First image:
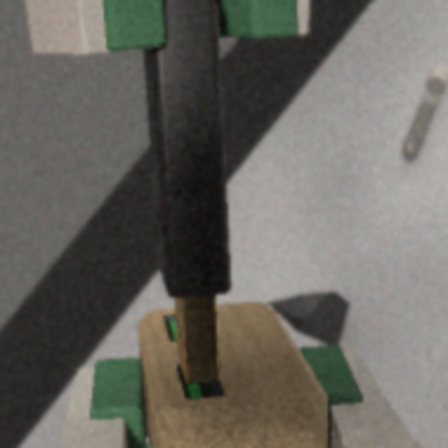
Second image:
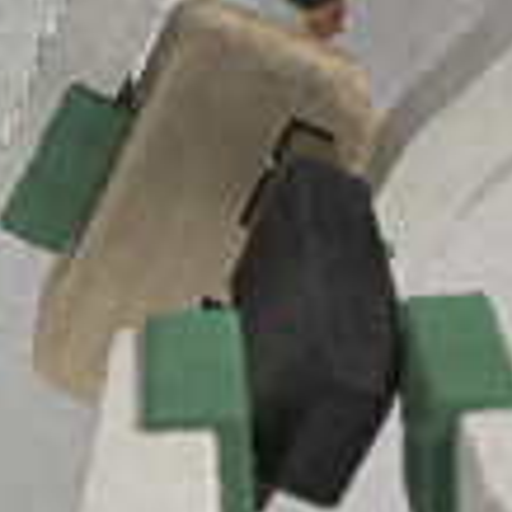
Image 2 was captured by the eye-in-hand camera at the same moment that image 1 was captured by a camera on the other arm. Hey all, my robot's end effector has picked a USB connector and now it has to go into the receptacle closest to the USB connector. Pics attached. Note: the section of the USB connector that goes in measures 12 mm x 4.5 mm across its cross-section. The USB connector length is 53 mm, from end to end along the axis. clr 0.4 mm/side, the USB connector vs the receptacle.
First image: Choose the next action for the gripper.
It's lined up and straight, so push it straight in.

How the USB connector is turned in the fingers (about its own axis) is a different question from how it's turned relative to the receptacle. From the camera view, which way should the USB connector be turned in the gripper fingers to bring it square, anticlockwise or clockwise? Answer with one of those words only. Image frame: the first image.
anticlockwise

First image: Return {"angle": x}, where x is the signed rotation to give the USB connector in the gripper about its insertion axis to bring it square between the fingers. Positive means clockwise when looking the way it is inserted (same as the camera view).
{"angle": -28}
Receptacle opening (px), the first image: (199, 379)
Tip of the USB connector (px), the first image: (198, 366)
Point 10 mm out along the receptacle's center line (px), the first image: (196, 308)
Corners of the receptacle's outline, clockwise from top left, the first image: (175, 363), (212, 360), (226, 396), (185, 400)
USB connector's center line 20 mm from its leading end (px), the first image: (190, 219)
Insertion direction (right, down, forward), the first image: [0.07, 0.94, 0.34]
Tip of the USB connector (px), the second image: (289, 187)
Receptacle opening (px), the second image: (287, 180)
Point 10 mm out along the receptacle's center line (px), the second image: (293, 217)
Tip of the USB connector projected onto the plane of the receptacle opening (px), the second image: (288, 180)
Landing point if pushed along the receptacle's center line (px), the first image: (198, 379)

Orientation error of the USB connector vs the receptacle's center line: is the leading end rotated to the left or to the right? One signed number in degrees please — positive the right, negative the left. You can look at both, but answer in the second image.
0
